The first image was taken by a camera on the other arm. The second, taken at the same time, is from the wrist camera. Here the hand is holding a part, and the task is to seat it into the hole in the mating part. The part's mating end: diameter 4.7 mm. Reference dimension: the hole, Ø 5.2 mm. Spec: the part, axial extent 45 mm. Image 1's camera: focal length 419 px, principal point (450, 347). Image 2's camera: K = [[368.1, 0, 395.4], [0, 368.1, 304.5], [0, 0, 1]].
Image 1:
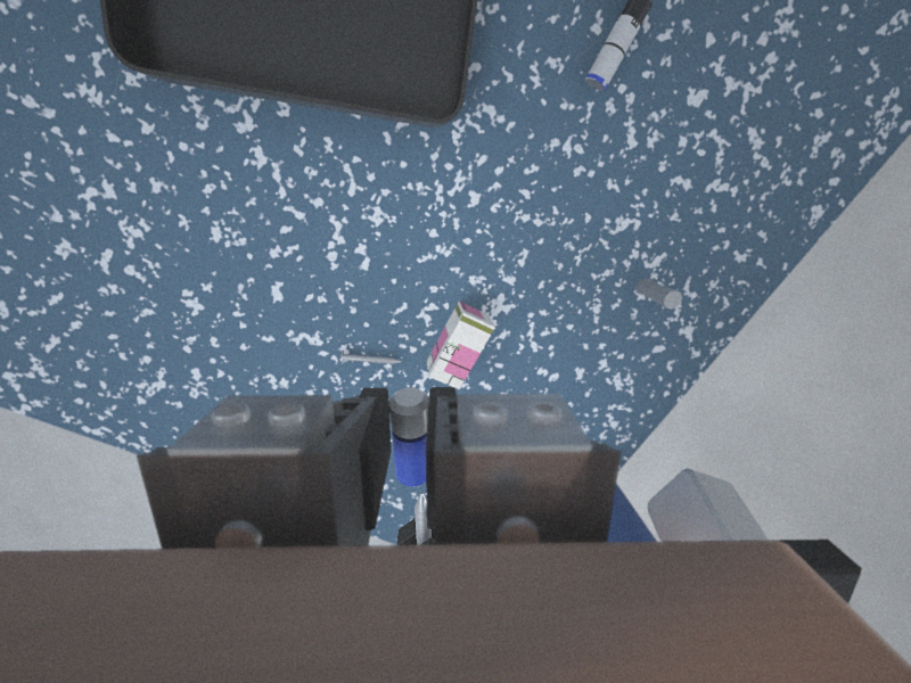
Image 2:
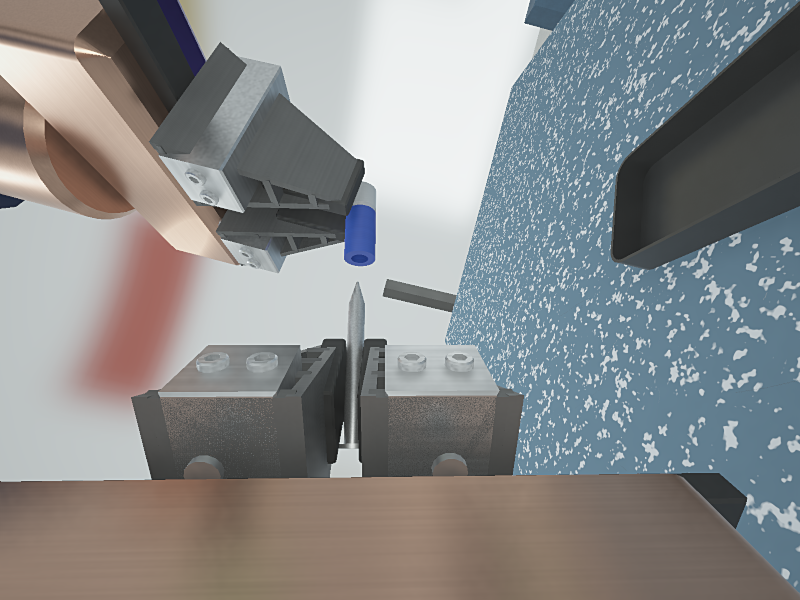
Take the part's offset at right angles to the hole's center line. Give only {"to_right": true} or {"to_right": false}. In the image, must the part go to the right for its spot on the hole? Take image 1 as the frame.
{"to_right": false}

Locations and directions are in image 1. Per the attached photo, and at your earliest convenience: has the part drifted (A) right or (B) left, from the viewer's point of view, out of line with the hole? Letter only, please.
A

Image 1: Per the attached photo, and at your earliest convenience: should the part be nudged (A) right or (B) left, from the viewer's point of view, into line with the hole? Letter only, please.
B
